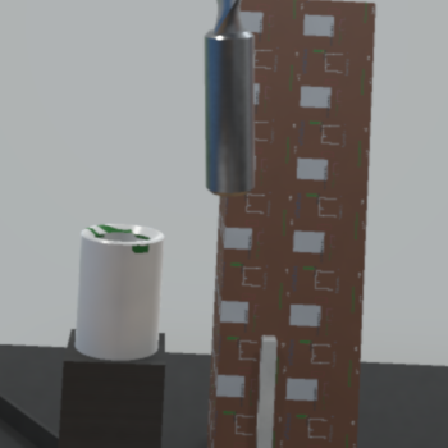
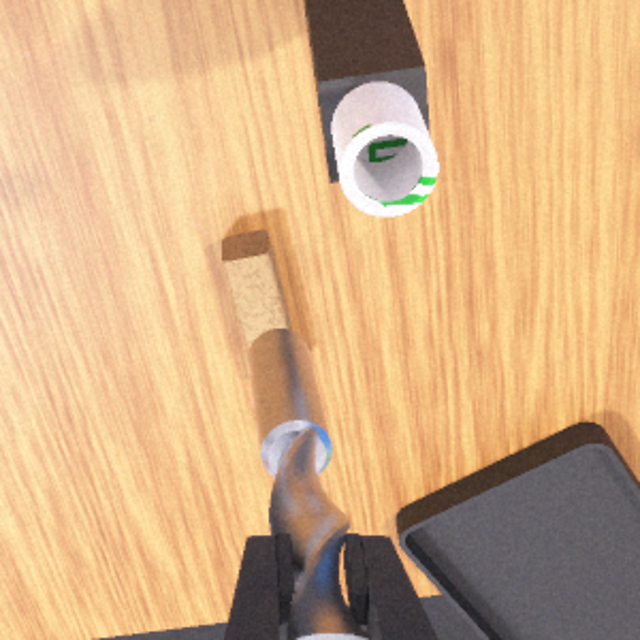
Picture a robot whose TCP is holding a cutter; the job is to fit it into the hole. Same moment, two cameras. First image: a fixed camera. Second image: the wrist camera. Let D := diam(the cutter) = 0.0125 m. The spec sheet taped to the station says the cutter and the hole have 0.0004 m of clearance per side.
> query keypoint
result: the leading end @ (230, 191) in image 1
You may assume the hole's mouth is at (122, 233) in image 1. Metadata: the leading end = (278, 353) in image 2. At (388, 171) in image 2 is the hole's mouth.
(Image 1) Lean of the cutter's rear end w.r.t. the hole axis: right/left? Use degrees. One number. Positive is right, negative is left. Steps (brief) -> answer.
Leading end at (230, 191)
30 mm back along its center line: (229, 74)
If it were straight, that would be at (237, 73)
The difference has a component of 8.4 px left
At about 3.96 px/mm, that's 8.4 / 3.96 = 2.1 mm
Its rear end leans asin(2.1 / 30) = 4° that way, so its leading end points right
Final answer: -4

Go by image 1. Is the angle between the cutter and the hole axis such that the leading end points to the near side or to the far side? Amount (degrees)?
far side, 4°

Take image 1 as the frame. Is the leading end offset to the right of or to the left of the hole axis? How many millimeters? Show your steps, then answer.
Leading end at (230, 191), hole at (122, 233)
Gap along the axis ≈ 4.2 mm
Pushed straight in, it lands at (229, 207)
Its miss has a component of 104.3 px right
Scale that way ≈ 4.17 px/mm
Offset = 104.3 / 4.17 = 25.0 mm
Final answer: right, 25.0 mm

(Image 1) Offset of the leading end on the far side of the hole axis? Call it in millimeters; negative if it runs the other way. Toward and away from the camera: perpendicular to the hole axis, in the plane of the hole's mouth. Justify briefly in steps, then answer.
Image 1: leading end at (230, 191), hole at (122, 233)
Image 2: leading end at (278, 353), hole at (388, 171)
Let g be the gap along the axis, d the offset away from image 1's camera, and s the offset to the right in image 1
s ≈ 25.0 mm
In image 1 it looks 11.6 mm out along the axis: 0.97 g + 0.23 d - 0.01 s = 11.6
In image 2 it looks 28.5 mm out along the axis: 0.37 g + 0.91 d - 0.18 s = 28.5
Solving: g = 4.0 mm, d = 34.6 mm
Final answer: +34.6

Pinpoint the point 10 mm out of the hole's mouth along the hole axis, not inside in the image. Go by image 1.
(125, 188)

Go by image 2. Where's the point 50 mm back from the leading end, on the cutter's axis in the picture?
(302, 482)

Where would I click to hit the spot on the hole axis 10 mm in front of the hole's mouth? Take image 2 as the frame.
(394, 191)

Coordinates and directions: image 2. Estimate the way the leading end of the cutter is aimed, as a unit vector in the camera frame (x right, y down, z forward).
[-0.06, -0.47, 0.88]

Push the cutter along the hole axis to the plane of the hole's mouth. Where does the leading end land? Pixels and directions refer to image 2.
(277, 343)

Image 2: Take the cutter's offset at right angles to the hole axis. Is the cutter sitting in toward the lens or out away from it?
out
